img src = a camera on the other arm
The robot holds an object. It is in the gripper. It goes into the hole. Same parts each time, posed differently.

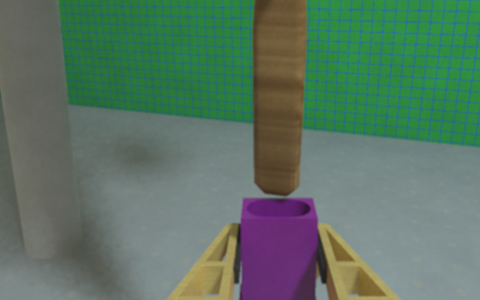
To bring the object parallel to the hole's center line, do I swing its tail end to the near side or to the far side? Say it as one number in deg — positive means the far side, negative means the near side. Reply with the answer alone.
12
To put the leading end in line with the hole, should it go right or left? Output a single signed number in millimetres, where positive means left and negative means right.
-0.9
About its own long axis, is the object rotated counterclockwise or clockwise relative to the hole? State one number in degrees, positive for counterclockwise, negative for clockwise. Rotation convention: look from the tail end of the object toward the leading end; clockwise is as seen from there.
-12
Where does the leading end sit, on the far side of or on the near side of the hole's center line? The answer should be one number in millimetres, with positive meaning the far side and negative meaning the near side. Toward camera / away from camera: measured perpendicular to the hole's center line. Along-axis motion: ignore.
6.1
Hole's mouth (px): (278, 207)
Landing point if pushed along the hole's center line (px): (276, 199)
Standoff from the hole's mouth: 2.9 mm

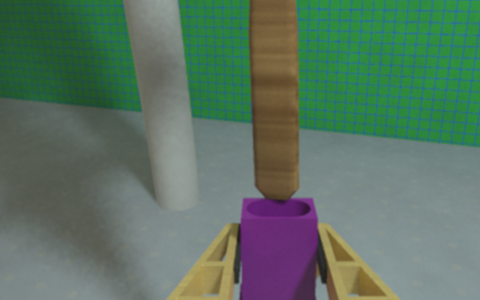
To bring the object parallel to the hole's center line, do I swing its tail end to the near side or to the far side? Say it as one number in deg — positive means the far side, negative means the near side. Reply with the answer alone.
2
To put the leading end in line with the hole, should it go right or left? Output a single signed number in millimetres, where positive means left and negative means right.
-0.6
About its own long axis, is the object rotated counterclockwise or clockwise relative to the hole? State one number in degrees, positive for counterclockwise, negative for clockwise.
-14
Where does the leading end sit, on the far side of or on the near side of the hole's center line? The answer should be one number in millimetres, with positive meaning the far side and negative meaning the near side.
6.7
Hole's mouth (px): (278, 207)
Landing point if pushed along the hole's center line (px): (277, 199)
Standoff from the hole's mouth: 1.0 mm

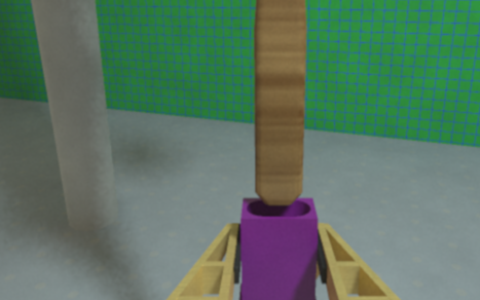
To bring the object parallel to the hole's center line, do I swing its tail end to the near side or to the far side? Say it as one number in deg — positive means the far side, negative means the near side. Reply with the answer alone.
0
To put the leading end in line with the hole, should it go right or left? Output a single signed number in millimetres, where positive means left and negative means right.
0.0
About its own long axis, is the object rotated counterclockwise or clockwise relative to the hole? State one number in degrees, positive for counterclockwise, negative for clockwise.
0
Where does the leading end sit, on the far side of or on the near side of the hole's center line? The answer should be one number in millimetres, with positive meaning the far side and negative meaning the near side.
0.0
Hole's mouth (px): (278, 207)
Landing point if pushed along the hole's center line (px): (278, 207)
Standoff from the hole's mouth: 2.1 mm

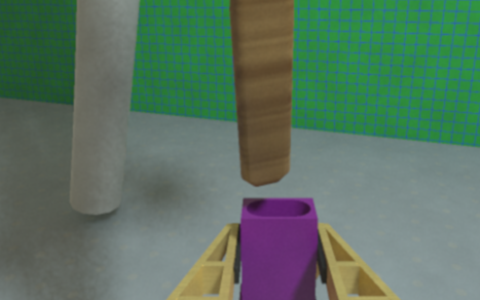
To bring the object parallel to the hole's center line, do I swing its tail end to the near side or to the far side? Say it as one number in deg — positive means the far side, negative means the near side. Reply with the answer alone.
21
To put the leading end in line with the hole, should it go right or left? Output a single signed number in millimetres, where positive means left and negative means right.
-4.3
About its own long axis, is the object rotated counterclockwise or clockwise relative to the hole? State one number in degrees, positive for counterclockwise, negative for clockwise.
16
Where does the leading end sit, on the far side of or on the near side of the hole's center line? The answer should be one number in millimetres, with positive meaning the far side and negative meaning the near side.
-4.7
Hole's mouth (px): (278, 207)
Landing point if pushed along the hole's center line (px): (265, 214)
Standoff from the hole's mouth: 12.0 mm

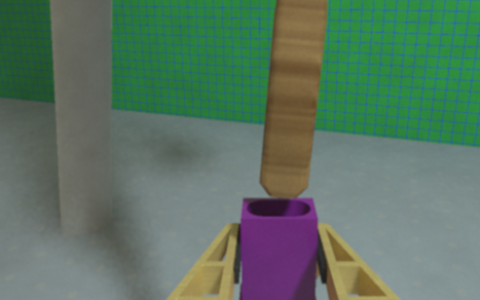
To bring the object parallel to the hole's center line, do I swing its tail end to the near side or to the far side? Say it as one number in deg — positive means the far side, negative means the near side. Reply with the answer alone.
-3
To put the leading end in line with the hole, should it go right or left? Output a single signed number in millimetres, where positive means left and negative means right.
1.3
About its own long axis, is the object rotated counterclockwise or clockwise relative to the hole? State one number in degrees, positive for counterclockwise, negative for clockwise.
-2
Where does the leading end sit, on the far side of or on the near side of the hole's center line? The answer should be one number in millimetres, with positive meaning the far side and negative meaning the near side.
-2.9
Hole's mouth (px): (278, 207)
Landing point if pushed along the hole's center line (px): (282, 212)
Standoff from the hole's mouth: 6.0 mm

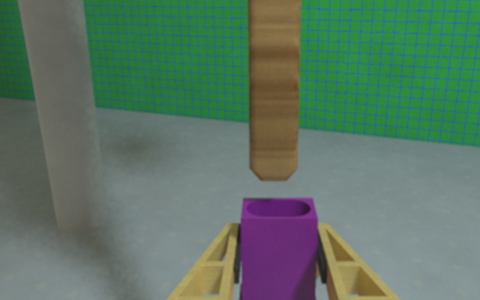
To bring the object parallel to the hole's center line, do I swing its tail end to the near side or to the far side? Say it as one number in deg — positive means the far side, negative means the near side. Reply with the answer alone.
0
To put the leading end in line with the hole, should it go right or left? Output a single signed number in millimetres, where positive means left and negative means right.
-1.8
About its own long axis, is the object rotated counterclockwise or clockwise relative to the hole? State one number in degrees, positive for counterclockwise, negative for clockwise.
0
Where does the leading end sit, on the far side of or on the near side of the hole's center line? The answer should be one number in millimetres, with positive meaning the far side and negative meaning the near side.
0.5
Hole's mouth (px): (278, 207)
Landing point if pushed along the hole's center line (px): (273, 207)
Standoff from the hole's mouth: 10.4 mm

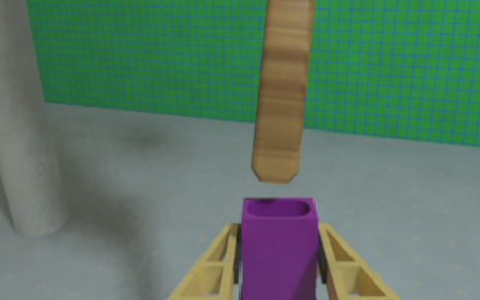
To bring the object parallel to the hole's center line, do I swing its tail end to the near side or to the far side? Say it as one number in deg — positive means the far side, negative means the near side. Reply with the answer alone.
-14
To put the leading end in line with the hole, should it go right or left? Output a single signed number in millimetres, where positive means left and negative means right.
-1.9
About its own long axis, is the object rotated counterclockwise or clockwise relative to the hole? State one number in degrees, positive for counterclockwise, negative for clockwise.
-2
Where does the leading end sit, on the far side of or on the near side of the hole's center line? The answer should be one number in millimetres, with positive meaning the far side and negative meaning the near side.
0.1
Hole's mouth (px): (278, 207)
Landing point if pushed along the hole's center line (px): (273, 207)
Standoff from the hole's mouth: 9.4 mm

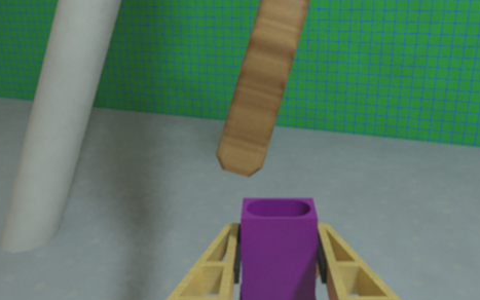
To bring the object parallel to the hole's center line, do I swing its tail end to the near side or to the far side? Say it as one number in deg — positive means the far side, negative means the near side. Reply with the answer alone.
-14
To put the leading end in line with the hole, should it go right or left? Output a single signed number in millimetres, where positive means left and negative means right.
-14.4
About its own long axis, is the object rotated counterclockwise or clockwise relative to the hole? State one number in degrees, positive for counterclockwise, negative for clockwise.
-2
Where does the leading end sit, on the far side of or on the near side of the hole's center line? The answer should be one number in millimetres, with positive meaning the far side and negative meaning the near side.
-0.2
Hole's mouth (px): (278, 207)
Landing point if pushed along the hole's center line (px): (236, 208)
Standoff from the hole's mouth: 13.1 mm
